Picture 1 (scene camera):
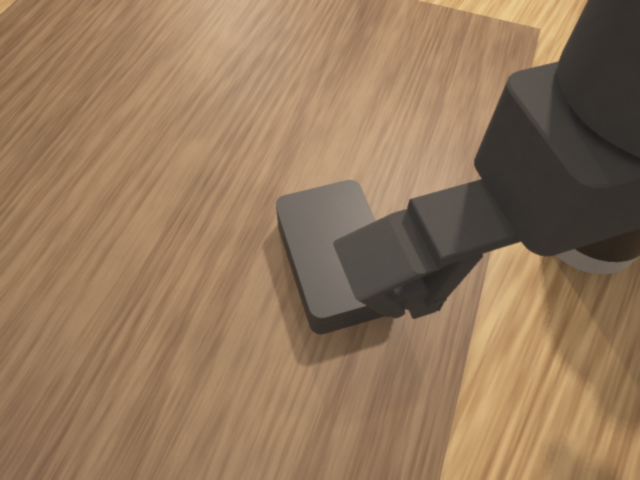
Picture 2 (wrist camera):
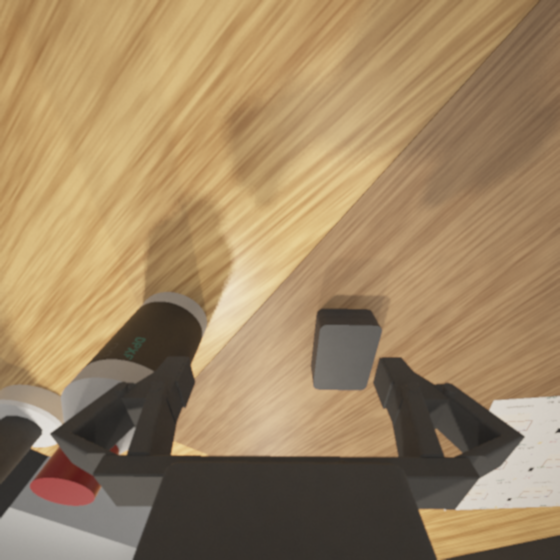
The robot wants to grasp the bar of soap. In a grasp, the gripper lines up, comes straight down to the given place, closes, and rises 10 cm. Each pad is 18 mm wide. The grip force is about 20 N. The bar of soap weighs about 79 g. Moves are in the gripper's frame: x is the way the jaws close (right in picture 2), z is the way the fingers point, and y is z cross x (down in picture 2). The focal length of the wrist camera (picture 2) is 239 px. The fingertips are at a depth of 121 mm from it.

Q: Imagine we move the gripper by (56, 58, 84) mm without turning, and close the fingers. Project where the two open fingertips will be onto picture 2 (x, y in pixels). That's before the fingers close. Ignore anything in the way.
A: (293, 341) and (393, 341)

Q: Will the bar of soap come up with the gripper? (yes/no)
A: yes

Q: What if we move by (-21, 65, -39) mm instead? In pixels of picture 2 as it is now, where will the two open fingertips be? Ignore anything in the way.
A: (148, 525) and (336, 527)

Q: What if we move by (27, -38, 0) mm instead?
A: (238, 308) and (454, 308)

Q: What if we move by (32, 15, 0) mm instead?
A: (255, 390) and (430, 390)
